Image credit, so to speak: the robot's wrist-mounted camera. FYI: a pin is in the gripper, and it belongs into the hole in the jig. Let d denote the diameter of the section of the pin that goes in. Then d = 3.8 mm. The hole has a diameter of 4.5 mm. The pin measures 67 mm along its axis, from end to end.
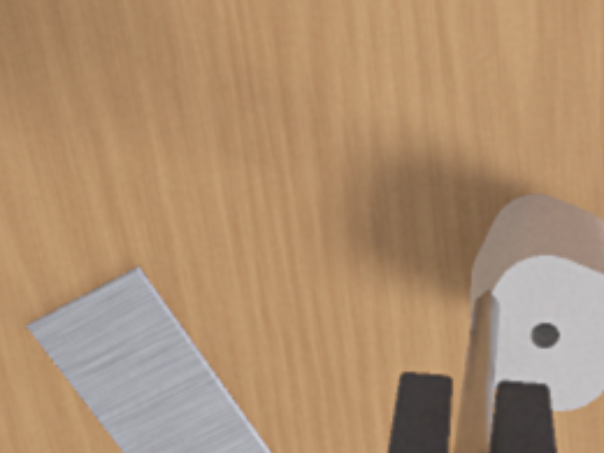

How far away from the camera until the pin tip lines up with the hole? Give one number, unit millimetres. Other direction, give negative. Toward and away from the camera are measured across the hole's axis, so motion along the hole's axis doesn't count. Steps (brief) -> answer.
Tip at [488, 291], hole at [544, 335]
Gap along the axis ≈ 7.2 mm
Pushed straight in, it lands at [488, 271]
Its miss has a component of 68.2 px toward the camera
Scale that way ≈ 5.98 px/mm
Offset = 68.2 / 5.98 = 11.4 mm
Answer: 11.4
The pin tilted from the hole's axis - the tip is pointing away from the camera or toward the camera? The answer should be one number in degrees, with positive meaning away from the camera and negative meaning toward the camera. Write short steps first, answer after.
Tip at [488, 291]
30 mm back along its center line: [477, 394]
If it were straight, that would be at [489, 402]
The difference has a component of 8.4 px toward the camera
At about 7.63 px/mm, that's 8.4 / 7.63 = 1.1 mm
Its tail end leans asin(1.1 / 30) = 2° that way, so its tip points away from the camera
Answer: 2
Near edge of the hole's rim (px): [544, 322]
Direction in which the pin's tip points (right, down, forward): [0.05, -0.31, 0.95]
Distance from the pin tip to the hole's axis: 13.9 mm
